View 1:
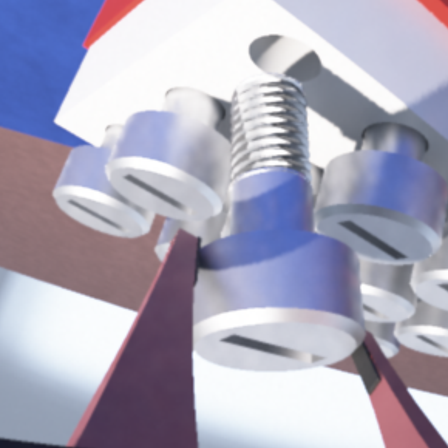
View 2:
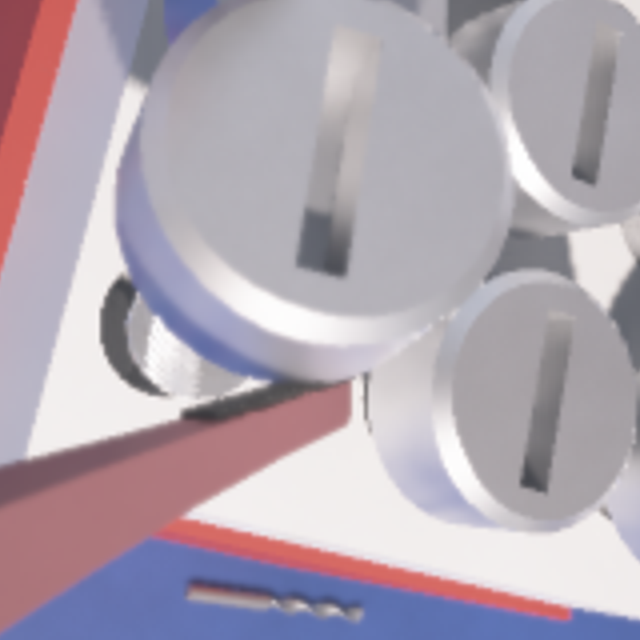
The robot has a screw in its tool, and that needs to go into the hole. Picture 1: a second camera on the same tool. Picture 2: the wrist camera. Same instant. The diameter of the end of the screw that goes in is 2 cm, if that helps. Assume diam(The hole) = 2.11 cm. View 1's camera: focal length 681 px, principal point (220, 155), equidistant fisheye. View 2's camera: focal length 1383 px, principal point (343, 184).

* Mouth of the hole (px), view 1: (284, 59)
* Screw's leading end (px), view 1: (268, 95)
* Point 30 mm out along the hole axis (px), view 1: (255, 151)
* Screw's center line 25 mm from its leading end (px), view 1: (271, 176)
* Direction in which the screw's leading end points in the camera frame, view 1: [0.02, -0.82, 0.57]
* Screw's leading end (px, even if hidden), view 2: (195, 332)
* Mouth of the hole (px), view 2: (165, 326)
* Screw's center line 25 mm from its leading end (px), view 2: (236, 279)
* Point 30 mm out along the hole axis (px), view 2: (258, 313)
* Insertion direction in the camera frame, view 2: [-0.51, 0.14, 0.85]
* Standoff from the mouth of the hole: 14.3 mm
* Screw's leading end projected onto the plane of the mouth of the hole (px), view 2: (154, 337)
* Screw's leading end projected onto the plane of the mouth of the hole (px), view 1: (282, 53)

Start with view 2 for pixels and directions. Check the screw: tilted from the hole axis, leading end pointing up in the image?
No

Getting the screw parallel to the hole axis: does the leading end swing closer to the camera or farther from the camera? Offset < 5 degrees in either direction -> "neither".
Closer

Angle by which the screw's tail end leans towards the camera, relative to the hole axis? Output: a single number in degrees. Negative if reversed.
11

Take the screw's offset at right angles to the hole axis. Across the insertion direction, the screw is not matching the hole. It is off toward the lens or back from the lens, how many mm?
Toward the lens, 2.0 mm.

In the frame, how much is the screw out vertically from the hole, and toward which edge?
1.4 mm, toward the bottom edge

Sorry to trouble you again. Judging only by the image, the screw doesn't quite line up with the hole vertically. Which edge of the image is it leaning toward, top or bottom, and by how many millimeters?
Bottom, 1.4 mm

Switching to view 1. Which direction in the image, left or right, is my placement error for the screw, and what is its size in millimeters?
Left, 1.1 mm
